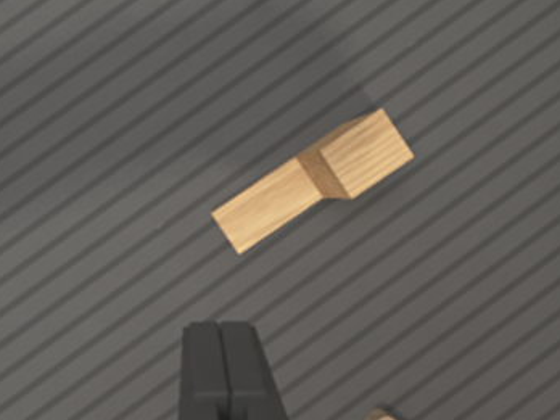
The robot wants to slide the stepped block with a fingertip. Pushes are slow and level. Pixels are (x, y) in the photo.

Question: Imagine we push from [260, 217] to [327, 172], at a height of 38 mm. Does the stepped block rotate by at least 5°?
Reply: No.

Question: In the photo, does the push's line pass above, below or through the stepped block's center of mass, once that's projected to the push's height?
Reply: Through it

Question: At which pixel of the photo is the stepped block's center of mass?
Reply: [329, 167]

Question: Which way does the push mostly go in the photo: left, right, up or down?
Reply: right
